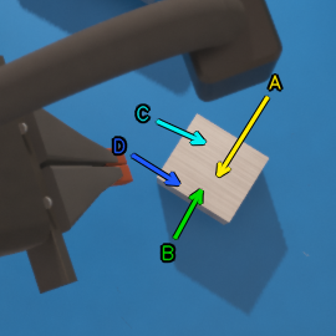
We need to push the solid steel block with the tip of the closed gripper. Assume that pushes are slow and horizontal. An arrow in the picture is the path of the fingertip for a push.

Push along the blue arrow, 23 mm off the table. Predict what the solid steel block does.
It slides, and turns counterclockwise by about 25° (seen from above).
